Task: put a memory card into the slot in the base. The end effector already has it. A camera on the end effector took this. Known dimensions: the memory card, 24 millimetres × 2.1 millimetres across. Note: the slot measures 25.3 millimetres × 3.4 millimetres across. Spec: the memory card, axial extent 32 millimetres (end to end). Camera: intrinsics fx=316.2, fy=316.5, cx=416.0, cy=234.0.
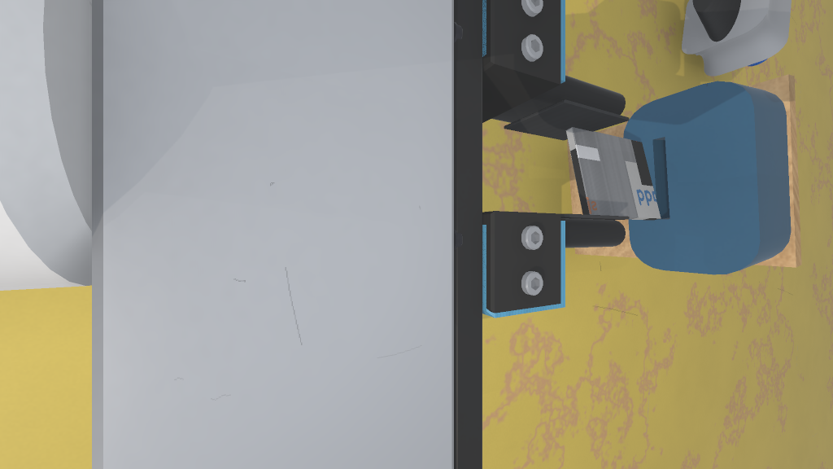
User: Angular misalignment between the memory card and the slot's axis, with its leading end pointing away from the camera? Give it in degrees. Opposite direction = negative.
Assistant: -1
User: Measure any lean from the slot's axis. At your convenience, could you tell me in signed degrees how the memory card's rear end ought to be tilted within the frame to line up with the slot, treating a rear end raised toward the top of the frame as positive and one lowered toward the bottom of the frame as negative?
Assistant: -6°
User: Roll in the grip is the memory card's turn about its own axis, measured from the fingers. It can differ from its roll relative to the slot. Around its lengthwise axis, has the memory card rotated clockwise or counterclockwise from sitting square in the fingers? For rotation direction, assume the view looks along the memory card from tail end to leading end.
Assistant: Counterclockwise
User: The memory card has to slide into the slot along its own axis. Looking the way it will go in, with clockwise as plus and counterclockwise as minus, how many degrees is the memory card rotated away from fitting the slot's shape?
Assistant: -12°
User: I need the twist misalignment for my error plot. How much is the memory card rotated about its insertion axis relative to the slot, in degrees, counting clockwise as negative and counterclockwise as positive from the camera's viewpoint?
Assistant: 12°
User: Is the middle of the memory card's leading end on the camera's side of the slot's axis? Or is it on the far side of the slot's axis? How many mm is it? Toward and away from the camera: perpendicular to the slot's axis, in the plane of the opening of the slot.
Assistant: 0 mm
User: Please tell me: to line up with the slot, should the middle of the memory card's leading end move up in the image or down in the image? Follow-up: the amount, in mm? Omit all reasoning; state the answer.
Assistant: 0 mm
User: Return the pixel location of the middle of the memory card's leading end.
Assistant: [647, 180]
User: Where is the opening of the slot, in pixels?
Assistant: [661, 179]
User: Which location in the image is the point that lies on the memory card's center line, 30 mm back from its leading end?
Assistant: [582, 171]
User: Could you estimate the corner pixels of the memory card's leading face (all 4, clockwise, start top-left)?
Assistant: [635, 145], [642, 142], [661, 218], [653, 220]
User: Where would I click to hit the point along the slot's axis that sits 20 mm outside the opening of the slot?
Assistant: [623, 181]
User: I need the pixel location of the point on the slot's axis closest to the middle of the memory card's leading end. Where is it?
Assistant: [647, 179]
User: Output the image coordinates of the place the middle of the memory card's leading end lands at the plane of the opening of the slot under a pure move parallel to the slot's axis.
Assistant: [661, 179]
